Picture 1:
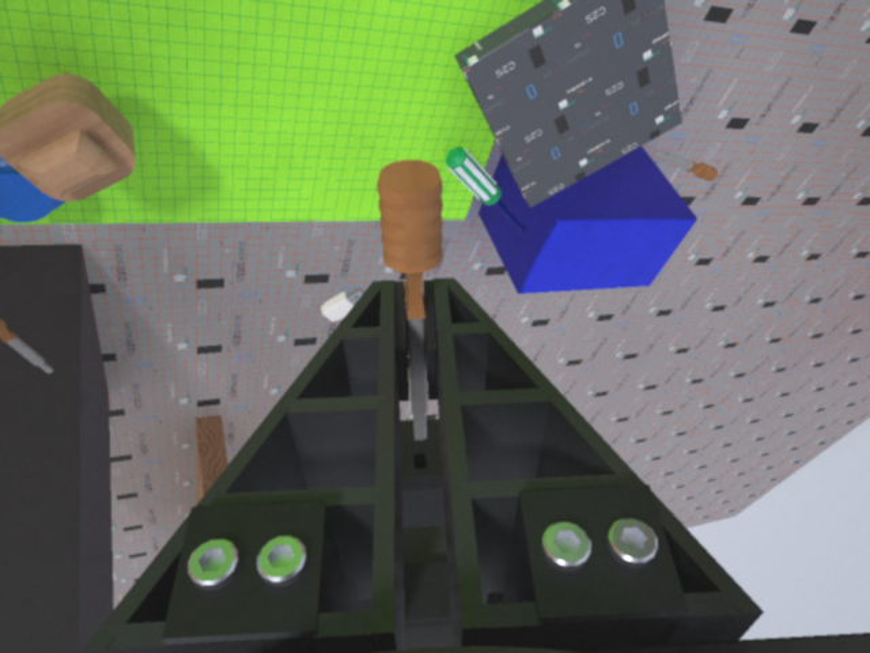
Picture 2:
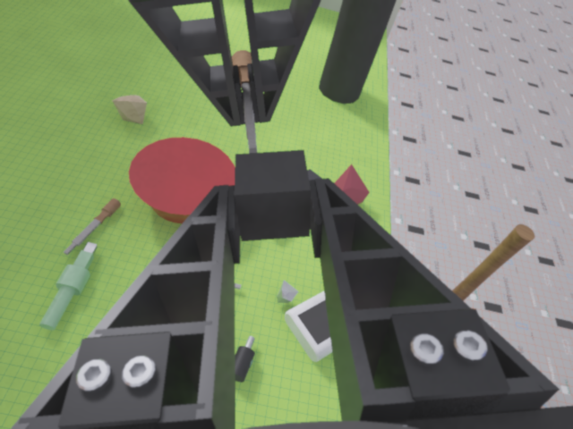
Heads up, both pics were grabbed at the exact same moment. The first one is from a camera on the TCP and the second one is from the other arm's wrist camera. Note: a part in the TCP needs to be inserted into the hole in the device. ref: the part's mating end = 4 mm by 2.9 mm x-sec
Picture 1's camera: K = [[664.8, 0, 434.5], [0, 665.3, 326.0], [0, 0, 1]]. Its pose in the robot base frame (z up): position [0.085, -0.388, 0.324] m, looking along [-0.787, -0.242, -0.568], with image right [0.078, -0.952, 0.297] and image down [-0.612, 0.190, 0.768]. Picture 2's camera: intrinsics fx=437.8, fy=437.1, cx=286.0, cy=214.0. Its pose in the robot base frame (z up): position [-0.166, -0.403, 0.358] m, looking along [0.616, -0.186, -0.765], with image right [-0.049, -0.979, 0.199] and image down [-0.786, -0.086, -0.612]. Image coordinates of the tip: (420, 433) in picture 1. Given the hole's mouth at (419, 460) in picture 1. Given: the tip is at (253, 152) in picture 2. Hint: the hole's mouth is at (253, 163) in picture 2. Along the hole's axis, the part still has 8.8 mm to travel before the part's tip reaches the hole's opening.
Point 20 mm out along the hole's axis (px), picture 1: (422, 412)
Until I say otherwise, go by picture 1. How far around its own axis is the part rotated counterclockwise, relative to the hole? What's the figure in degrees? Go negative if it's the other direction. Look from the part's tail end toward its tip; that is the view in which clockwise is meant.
1
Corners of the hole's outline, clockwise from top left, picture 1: (412, 453), (425, 453), (427, 468), (414, 468)
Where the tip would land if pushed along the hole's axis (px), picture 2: (253, 168)
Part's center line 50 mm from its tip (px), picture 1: (413, 273)
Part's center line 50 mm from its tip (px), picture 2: (245, 82)
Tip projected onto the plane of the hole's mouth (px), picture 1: (419, 453)
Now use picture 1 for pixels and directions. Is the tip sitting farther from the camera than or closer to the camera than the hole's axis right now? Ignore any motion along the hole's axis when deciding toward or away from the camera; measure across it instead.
Farther
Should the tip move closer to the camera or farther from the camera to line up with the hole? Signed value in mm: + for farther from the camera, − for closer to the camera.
-2
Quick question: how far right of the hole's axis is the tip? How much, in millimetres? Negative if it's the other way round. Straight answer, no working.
0
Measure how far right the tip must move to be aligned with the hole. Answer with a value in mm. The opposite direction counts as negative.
0
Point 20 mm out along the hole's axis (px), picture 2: (252, 128)
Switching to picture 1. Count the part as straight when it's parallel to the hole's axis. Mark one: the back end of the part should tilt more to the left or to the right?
right
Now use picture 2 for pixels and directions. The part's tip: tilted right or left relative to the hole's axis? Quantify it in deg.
Right, 3°
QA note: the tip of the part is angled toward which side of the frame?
Right
